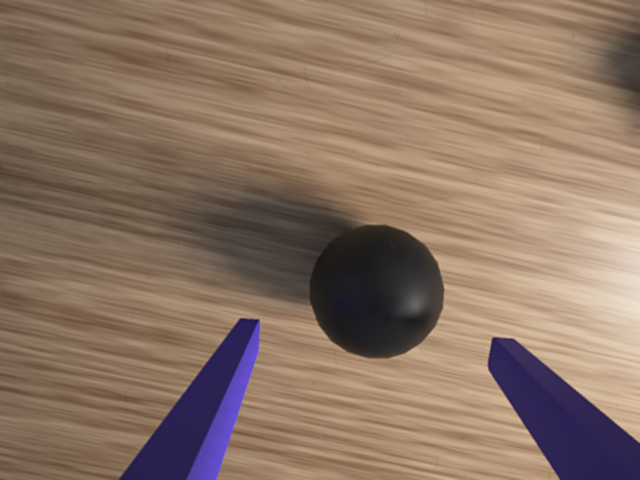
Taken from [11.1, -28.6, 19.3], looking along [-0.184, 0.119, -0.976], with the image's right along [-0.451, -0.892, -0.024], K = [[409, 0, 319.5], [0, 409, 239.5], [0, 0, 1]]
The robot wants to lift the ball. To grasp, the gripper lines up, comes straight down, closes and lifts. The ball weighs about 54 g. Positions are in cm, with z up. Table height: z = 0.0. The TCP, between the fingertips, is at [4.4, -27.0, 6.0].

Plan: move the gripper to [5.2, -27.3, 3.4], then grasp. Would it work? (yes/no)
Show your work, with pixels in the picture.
Open fingertips: [267, 286] and [466, 301]
Their height above the table: 3.4 cm
Way in: clear.
The fingers overlap it by 2.2 cm from their tips.
Width at the pads: 5.3 cm
Once gripped, the pads press on it about 10° from head-on.
Weight: about 54 g
Center of mass: [375, 290], 0.1 cm horizontally from the middle of where it's gripped
The pads can hold that.
Answer: yes
